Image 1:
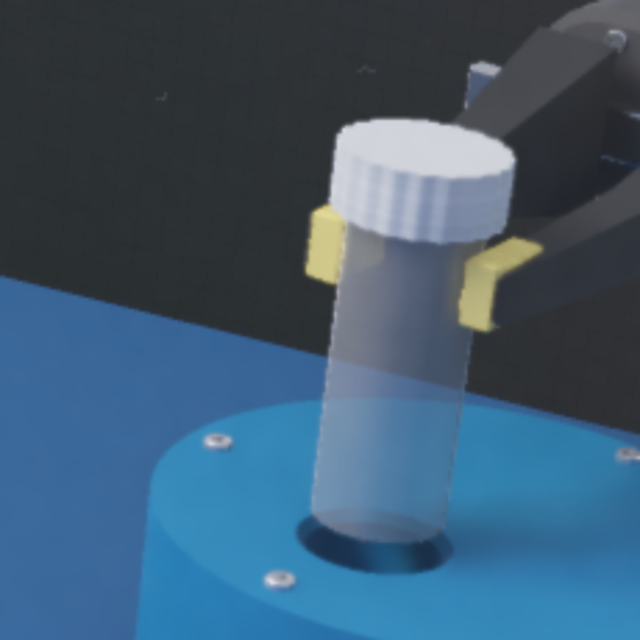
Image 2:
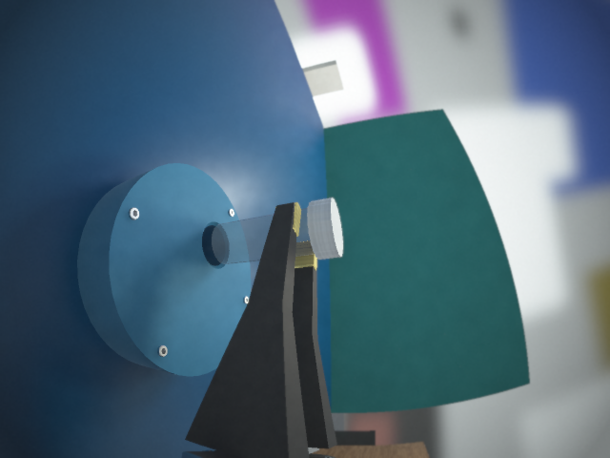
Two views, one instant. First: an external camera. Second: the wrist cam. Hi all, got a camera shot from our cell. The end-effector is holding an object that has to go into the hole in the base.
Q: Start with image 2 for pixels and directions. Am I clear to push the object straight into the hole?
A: Yes. It's lined up and straight, so slide it straight in.
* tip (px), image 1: (377, 518)
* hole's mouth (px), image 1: (374, 540)
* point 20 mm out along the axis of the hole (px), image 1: (387, 444)
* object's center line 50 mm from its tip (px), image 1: (410, 271)
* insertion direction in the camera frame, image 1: [-0.13, 0.87, 0.47]
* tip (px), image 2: (222, 244)
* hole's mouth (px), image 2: (216, 245)
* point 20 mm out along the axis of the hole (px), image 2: (242, 241)
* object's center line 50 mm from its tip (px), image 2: (296, 233)
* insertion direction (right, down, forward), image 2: [-0.95, 0.14, 0.27]
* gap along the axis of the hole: 4.7 mm
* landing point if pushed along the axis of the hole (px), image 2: (216, 245)
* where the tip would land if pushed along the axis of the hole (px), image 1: (374, 541)
